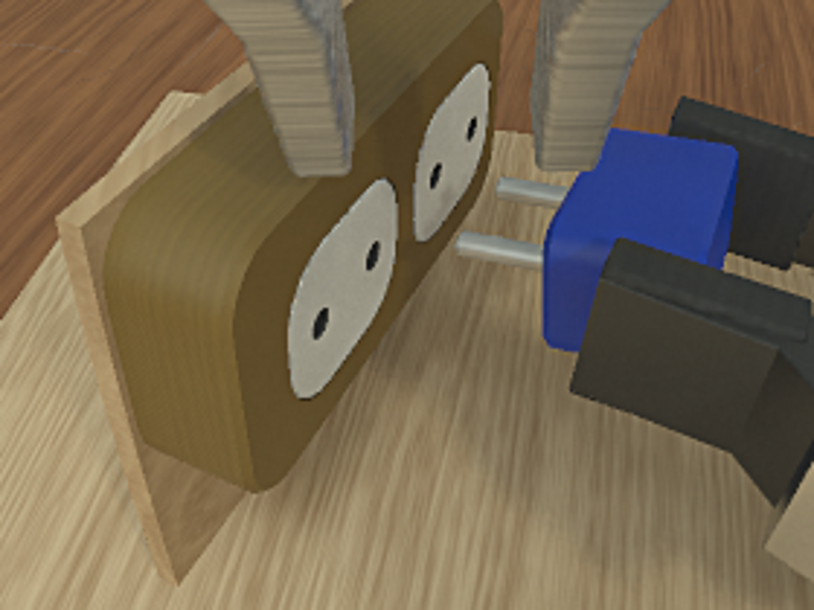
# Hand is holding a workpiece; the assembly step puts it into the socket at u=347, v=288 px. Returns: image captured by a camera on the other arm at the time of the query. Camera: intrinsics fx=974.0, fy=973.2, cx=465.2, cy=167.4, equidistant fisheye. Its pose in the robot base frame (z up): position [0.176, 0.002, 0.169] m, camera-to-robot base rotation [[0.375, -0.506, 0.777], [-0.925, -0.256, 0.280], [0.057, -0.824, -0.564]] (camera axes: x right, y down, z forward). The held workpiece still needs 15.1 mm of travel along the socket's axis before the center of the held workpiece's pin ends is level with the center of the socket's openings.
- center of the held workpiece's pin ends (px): [480, 213]
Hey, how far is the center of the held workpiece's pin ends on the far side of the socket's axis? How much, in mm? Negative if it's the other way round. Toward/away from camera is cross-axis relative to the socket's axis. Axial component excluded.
11.1
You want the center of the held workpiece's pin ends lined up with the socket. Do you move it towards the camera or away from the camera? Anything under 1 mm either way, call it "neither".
towards
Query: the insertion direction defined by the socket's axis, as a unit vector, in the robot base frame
[0.00, 1.00, 0.00]
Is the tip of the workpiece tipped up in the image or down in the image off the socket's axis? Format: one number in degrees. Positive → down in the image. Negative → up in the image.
5
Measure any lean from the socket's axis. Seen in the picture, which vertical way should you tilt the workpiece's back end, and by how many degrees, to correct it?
Down, 5°
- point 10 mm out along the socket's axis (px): [402, 306]
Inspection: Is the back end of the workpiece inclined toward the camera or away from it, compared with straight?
The back end is inclined 4° toward the camera.
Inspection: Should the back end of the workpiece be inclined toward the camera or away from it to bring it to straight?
The back end should be inclined 4° away from the camera.
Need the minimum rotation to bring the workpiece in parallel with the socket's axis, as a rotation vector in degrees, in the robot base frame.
[7, 0, 0]
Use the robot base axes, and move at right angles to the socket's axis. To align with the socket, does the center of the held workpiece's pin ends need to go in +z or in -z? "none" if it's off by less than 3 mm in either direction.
-z
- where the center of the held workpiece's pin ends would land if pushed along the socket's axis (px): [401, 191]
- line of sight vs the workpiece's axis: 71°
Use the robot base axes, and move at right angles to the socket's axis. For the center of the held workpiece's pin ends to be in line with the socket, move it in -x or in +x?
-x
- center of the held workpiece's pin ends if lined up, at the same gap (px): [430, 315]
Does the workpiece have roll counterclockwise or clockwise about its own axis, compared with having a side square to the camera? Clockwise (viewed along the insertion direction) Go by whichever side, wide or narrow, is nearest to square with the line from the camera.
counterclockwise
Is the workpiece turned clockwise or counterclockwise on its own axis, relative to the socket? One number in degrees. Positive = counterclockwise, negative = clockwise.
-3
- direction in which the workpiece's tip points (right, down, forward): [-0.93, -0.15, 0.34]
